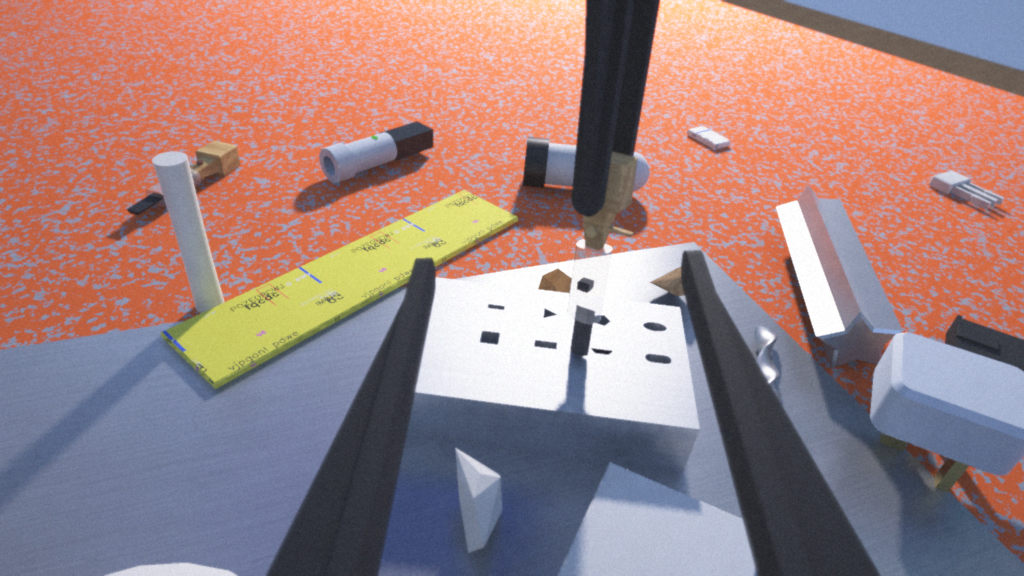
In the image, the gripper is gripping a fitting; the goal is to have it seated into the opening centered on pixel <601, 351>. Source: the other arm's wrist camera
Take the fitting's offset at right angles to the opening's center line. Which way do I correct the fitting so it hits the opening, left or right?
right
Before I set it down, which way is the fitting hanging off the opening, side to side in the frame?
Left
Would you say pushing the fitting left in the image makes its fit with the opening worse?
Yes
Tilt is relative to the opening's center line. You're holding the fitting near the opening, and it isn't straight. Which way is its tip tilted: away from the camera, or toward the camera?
toward
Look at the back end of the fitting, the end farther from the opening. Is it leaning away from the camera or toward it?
Away
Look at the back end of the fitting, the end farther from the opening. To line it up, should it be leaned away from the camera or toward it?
Toward it
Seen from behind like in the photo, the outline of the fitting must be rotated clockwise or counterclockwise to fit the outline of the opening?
counterclockwise
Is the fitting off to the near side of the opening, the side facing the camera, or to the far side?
near
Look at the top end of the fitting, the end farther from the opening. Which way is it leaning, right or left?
Left
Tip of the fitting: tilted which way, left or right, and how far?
2° to the right
